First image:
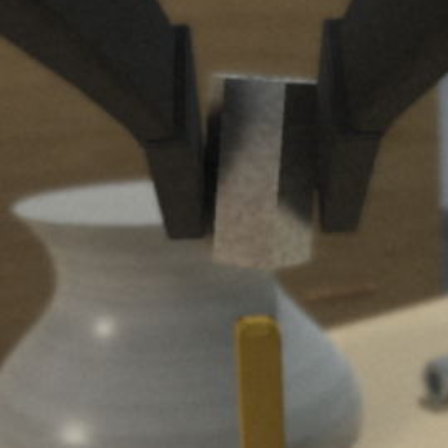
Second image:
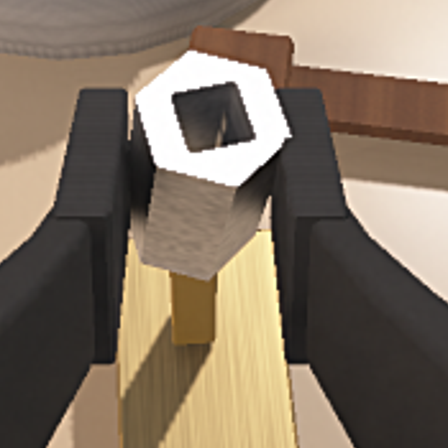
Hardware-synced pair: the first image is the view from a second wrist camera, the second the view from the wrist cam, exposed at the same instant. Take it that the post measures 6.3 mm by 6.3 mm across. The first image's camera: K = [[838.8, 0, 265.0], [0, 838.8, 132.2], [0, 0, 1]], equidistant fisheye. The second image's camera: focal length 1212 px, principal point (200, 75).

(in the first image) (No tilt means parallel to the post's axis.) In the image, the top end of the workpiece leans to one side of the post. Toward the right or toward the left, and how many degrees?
Toward the right, 6°

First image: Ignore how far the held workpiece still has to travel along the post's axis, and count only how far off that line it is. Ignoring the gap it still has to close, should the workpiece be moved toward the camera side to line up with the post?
No

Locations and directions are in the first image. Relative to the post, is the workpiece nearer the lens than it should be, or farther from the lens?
Nearer

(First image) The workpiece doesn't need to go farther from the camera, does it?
Yes, it does.

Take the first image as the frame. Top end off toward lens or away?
toward

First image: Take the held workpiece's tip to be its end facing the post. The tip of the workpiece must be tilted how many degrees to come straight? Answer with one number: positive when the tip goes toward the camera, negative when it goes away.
+2°
